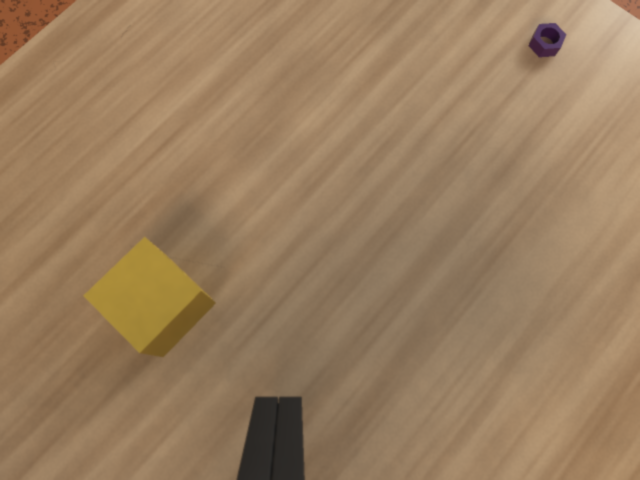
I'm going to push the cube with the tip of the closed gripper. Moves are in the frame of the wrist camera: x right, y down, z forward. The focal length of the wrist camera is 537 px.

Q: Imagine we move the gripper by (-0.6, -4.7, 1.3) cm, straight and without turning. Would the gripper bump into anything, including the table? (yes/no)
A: no

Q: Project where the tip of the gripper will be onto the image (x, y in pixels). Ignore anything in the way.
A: (260, 240)
